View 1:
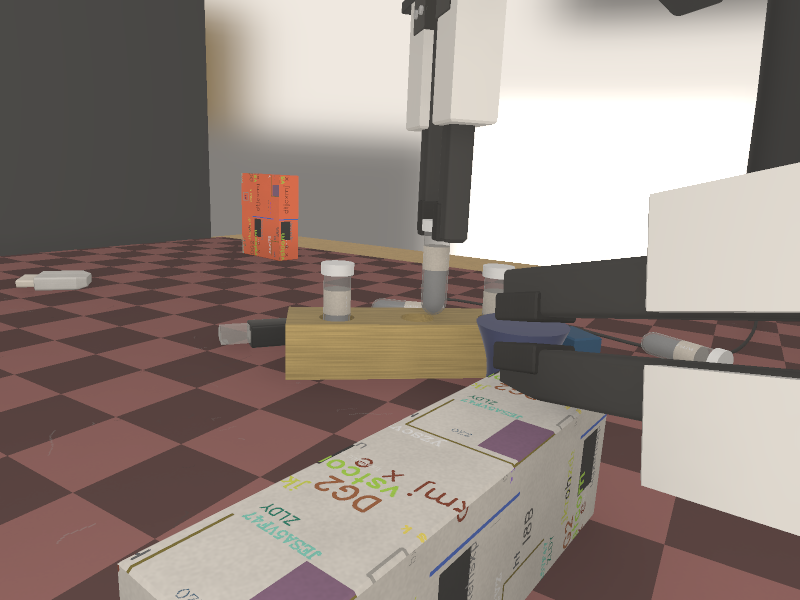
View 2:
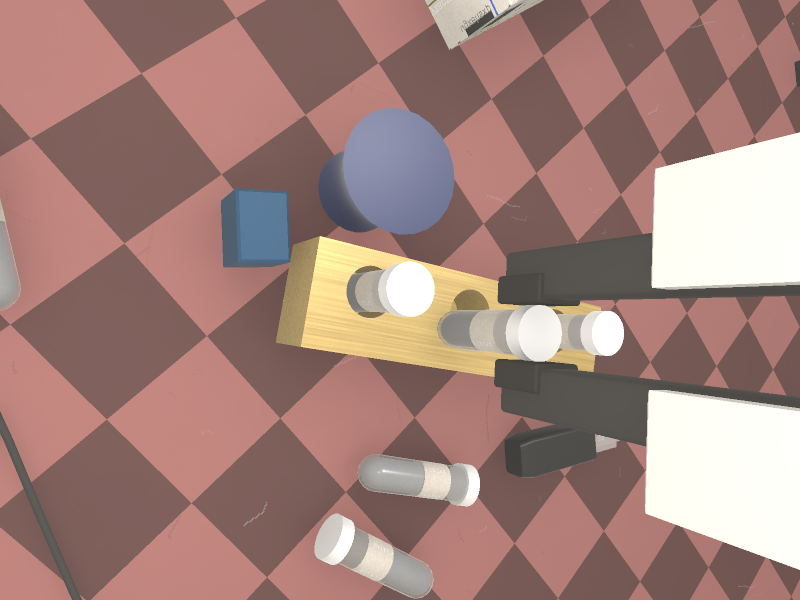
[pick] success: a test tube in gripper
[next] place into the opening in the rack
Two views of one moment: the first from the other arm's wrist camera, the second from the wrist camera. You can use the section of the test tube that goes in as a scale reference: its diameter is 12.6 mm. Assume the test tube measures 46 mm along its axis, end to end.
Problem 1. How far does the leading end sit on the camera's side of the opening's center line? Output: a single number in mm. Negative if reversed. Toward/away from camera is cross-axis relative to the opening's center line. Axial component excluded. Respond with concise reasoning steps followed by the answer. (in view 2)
View 2: leading end at (446, 328), opening at (470, 313)
View 1: leading end at (432, 314), opening at (417, 317)
Let g be the gap along the axis, d the offset away from view 2's camera, and s the offset downward in view 2
s ≈ 5.5 mm
In view 2 it looks -8.1 mm out along the axis: 0.58 g + 0.82 d - 0.02 s = -8.1
In view 1 it looks 2.2 mm out along the axis: 0.97 g - 0.08 d + 0.23 s = 2.2
Solving: g = 0.2 mm, d = -9.9 mm
Answer: 9.9
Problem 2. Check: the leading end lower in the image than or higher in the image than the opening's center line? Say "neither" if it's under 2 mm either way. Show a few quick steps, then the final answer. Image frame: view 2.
Leading end at (446, 328), opening at (470, 313)
Gap along the axis ≈ 0.1 mm
Pushed straight in, it lands at (445, 328)
Its miss has a component of 16.1 px toward the bottom of the picture
Scale that way ≈ 2.95 px/mm
Offset = 16.1 / 2.95 = 5.5 mm
Answer: Lower
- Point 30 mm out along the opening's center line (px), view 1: (420, 255)
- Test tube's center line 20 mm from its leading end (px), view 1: (435, 274)
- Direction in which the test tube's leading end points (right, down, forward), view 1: [-0.04, 0.98, 0.22]
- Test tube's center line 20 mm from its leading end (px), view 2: (481, 330)
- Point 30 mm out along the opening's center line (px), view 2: (528, 313)
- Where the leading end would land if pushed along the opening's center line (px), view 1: (432, 314)
